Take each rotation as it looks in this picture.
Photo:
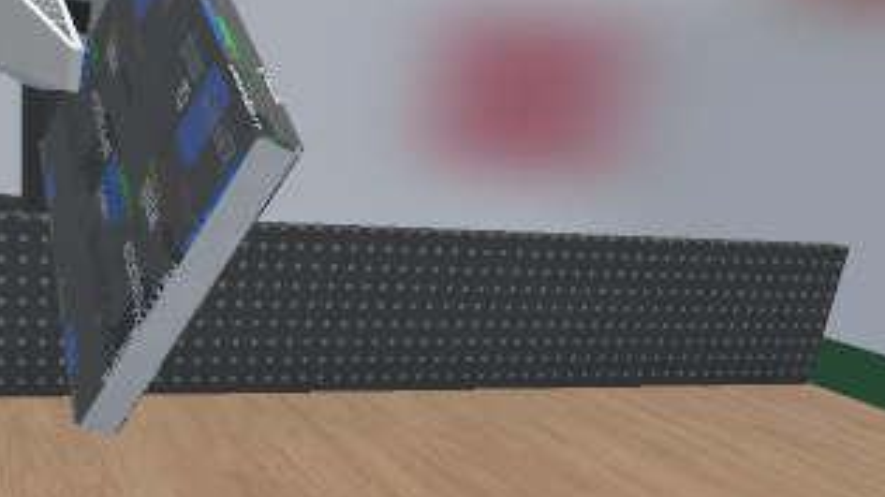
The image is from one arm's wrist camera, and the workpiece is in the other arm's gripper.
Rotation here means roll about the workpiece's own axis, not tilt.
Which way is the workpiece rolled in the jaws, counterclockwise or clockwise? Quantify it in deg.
15.6° clockwise
